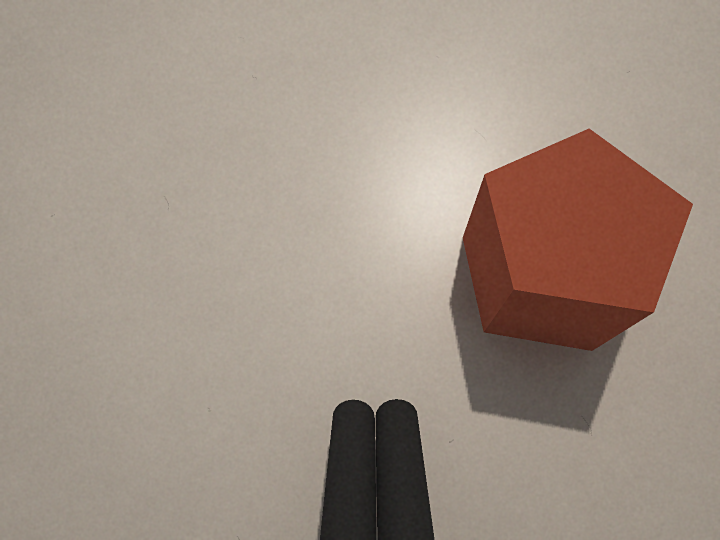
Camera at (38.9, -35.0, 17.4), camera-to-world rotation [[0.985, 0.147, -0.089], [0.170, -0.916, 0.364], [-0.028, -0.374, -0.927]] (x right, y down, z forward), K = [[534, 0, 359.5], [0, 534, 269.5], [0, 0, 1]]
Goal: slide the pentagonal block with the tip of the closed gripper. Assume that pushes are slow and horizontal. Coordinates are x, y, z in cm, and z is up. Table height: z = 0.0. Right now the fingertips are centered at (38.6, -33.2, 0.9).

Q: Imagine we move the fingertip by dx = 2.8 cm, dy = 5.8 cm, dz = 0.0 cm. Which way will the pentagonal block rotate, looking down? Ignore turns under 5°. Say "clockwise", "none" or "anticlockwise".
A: clockwise
